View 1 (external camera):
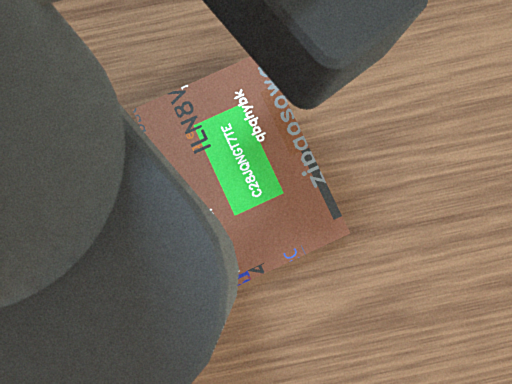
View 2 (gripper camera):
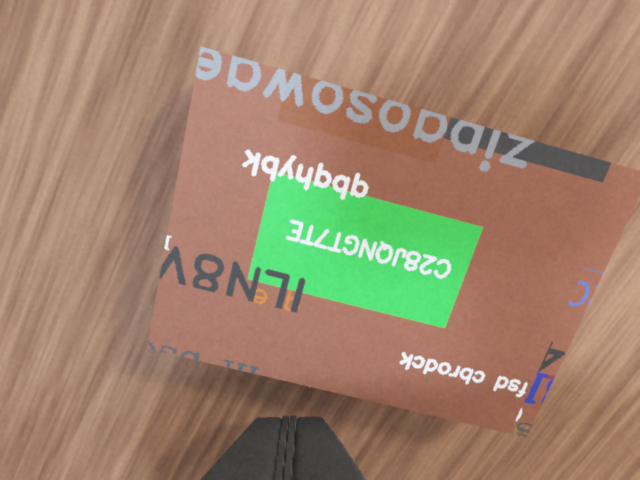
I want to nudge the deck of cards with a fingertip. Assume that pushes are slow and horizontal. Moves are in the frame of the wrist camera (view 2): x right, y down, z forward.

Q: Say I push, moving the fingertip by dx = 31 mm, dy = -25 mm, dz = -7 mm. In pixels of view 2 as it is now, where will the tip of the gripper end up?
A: [425, 342]

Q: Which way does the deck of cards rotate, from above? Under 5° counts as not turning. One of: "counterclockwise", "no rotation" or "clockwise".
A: counterclockwise

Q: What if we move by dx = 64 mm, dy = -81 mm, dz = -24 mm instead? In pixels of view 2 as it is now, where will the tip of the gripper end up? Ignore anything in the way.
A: [616, 71]

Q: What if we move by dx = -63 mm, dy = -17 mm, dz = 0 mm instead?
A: [34, 369]
